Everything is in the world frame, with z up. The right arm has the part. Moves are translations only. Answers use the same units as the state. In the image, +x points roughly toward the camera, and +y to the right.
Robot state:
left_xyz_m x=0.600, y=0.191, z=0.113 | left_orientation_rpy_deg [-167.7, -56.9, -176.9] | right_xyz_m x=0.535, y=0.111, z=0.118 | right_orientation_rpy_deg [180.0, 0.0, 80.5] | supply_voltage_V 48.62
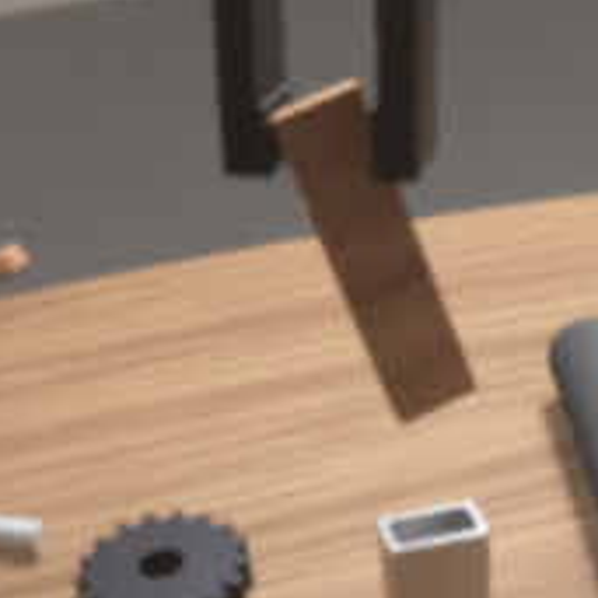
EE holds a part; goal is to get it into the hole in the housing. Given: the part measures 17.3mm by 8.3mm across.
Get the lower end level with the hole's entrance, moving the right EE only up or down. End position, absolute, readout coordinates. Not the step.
x=0.535, y=0.111, z=0.092
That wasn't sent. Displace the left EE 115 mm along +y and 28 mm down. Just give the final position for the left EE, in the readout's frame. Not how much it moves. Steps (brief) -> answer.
Now at x=0.600, y=0.191, z=0.113
Move by x=0.000, y=0.115, z=-0.028
x: 0.600 + 0.000 = 0.600
y: 0.191 + 0.115 = 0.306
z: 0.113 - 0.028 = 0.085
Answer: x=0.600, y=0.306, z=0.085
